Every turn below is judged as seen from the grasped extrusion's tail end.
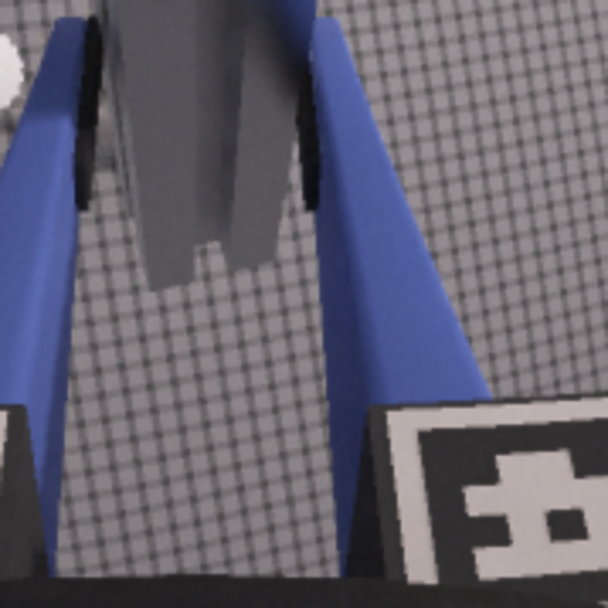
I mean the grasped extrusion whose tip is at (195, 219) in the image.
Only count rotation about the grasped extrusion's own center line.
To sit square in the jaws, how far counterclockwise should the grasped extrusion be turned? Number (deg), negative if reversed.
-15
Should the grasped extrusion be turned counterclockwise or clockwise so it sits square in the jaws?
Clockwise
